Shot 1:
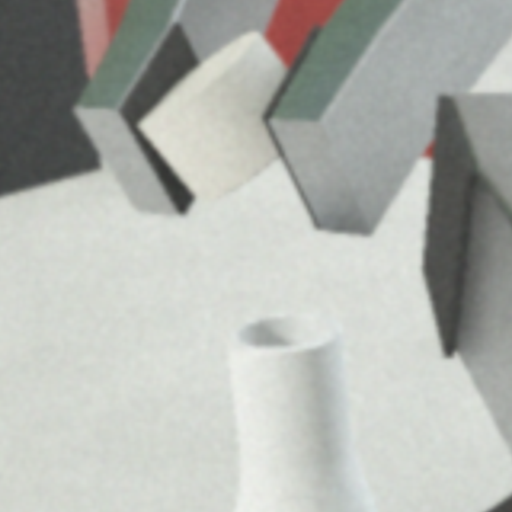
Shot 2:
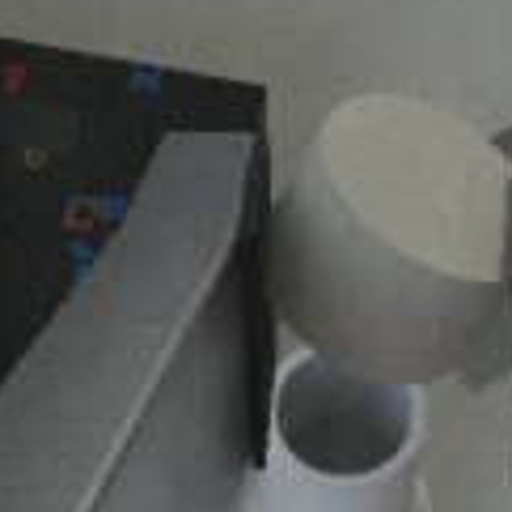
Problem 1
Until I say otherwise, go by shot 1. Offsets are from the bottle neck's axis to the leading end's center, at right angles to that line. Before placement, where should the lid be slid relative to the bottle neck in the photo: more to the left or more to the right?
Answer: It should be slid more to the right.
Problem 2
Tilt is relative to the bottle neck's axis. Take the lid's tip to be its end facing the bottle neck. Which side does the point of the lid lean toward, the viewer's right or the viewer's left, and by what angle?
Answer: The viewer's right, 31°
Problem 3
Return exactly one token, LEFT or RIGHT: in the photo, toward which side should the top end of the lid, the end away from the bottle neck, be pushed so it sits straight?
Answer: RIGHT
